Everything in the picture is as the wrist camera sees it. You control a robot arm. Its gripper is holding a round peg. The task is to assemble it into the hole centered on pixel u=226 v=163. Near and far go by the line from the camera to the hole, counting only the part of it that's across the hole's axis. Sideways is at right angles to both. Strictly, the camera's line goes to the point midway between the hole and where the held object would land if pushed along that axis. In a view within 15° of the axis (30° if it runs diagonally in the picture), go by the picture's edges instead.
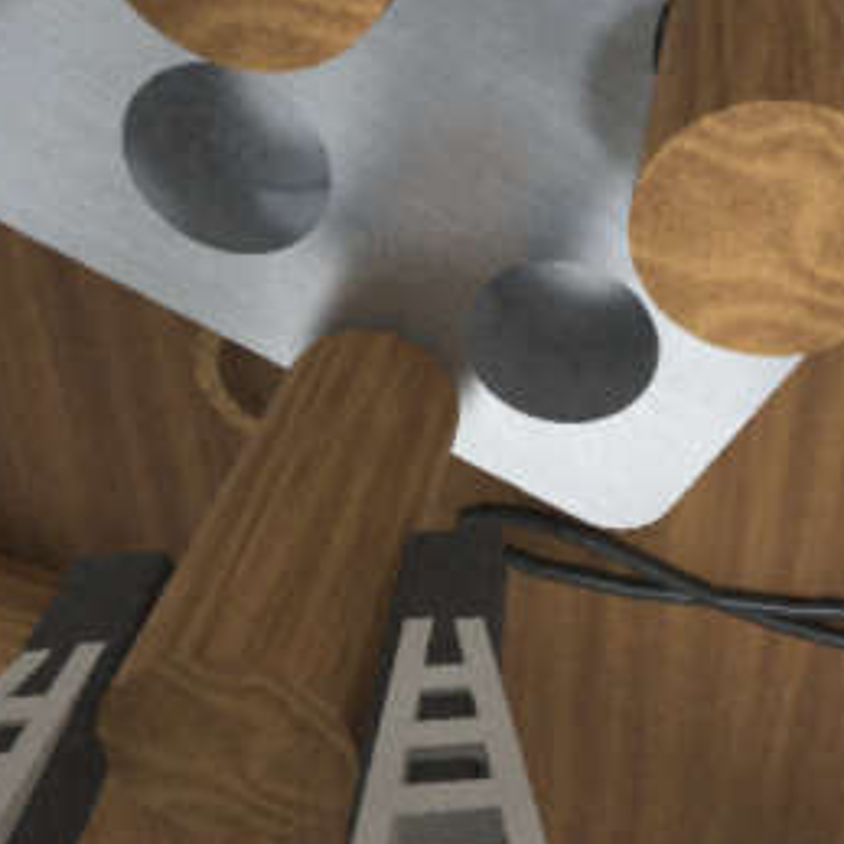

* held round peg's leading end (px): (371, 406)
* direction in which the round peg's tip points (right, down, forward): [0.03, -0.46, 0.89]
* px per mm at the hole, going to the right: 8.7
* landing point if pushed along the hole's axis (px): (377, 394)
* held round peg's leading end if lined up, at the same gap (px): (218, 172)
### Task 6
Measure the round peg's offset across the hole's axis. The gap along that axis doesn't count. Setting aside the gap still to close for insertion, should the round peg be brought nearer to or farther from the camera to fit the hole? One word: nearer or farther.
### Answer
nearer
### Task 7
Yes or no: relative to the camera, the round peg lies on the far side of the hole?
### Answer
Yes
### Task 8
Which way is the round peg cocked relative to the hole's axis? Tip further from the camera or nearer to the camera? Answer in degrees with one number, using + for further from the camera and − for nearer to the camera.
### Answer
6
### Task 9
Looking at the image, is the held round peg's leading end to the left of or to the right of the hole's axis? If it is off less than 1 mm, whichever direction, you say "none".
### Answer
right
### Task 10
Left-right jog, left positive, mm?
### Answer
31.2 mm
